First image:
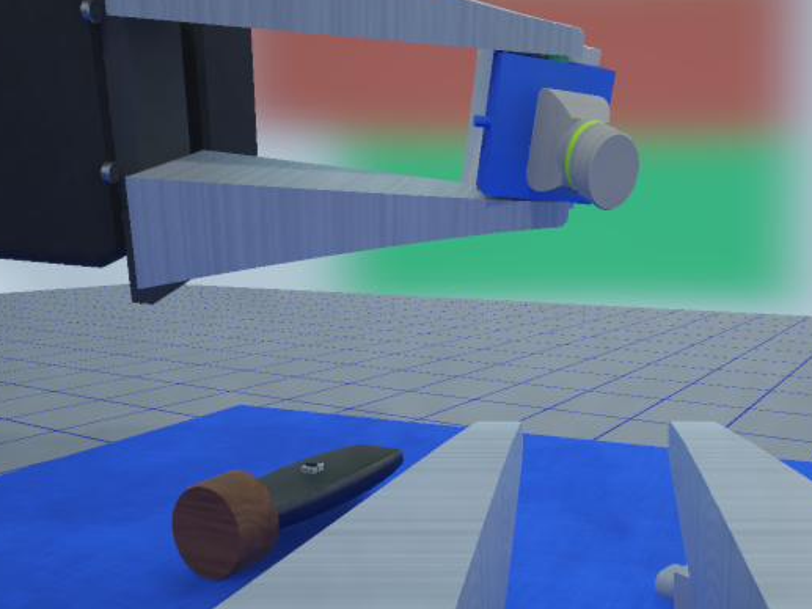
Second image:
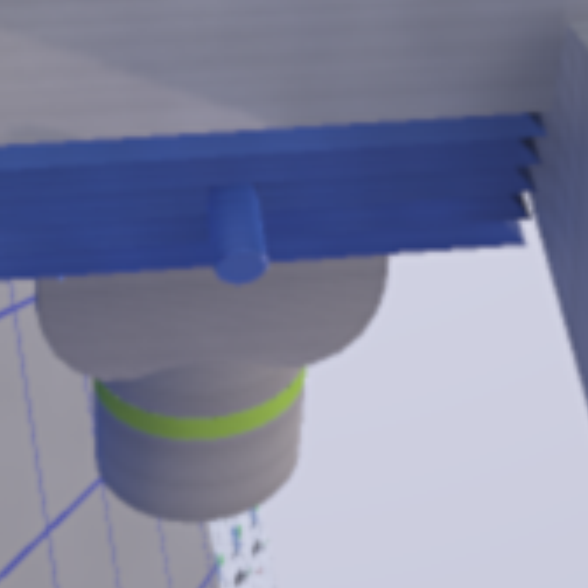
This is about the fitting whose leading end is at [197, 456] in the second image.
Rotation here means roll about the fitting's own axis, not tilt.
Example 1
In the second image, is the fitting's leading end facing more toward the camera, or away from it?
Away
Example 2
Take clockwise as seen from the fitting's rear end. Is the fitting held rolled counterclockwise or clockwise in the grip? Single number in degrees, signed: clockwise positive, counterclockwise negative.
-5
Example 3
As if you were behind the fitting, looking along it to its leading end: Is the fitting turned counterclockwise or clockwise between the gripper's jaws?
Counterclockwise
